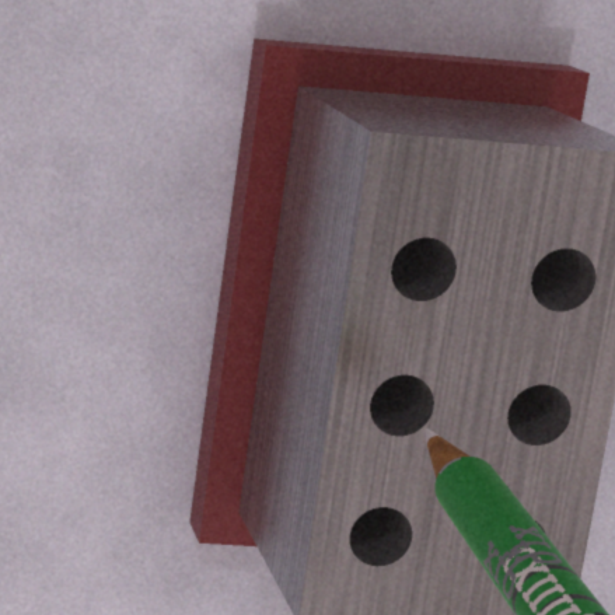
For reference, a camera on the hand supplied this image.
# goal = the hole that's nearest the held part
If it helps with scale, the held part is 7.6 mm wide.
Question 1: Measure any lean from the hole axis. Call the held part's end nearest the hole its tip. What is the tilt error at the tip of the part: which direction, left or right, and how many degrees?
Right, 4°

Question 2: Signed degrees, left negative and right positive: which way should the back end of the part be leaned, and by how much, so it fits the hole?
+4°

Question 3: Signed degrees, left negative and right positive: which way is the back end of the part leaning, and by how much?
-4°
